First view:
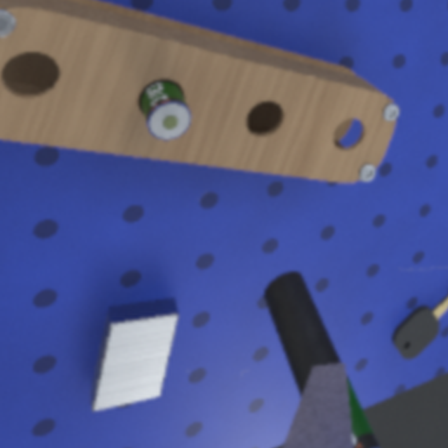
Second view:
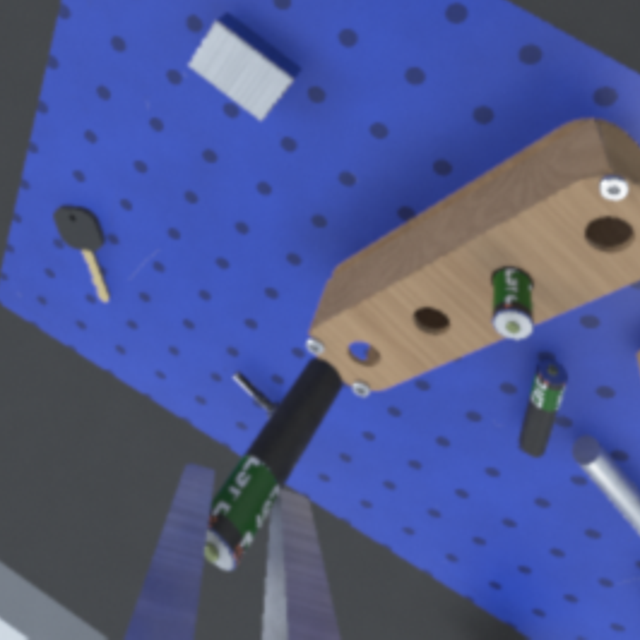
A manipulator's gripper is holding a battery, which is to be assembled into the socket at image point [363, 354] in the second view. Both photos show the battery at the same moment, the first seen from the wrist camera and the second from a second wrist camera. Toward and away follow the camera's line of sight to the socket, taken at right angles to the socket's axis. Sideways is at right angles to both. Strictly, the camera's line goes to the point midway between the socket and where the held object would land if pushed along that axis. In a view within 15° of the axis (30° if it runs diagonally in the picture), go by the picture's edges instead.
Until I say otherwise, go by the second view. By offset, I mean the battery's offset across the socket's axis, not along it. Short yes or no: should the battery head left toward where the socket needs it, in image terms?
No
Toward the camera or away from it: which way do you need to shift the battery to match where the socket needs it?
Away
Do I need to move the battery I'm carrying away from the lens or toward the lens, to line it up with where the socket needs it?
I need to move it away from the lens.
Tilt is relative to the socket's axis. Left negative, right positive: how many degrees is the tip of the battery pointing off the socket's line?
14°
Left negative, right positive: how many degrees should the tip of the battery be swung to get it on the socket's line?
-14°
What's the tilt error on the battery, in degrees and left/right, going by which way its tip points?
14° right
